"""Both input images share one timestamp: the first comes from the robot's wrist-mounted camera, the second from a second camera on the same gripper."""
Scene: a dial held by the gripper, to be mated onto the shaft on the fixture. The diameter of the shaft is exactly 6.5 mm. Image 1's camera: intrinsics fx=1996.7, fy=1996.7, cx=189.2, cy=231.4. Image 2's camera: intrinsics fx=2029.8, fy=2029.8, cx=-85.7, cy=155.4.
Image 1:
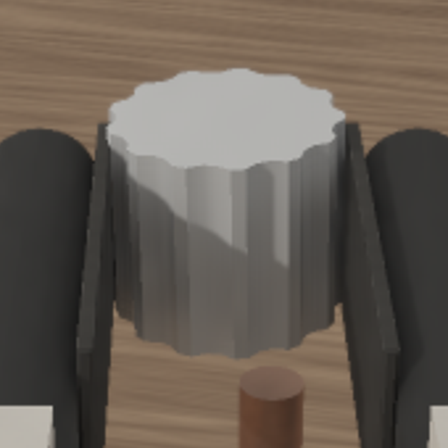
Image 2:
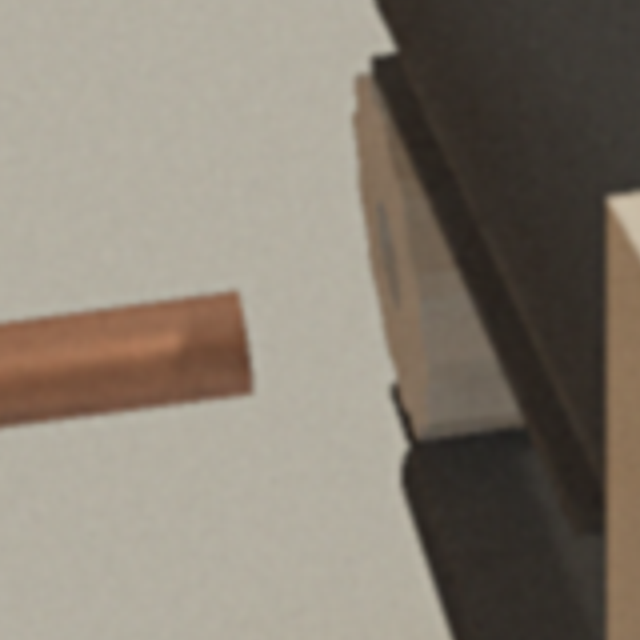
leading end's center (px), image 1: [228, 299]
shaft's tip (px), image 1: [271, 382]
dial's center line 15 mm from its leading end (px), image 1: [226, 162]
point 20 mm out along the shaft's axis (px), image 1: [275, 203]
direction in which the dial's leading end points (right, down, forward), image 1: [0.03, 0.88, 0.47]
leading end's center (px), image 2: [388, 254]
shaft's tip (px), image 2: [245, 342]
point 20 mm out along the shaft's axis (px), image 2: [577, 297]
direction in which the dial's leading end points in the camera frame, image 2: [-0.98, 0.16, 0.10]
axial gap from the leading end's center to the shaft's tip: 9.1 mm
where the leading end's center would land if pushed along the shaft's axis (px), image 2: [237, 274]
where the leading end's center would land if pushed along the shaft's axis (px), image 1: [227, 377]
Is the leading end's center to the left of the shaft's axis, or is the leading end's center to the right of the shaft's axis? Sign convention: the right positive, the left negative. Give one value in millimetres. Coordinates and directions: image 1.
-4.4
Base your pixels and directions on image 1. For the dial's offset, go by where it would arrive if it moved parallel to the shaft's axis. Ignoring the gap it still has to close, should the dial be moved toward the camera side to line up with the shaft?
Yes
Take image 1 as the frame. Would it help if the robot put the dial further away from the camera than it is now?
No
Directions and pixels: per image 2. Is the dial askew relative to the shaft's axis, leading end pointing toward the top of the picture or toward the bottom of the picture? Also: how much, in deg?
down, 1 degree
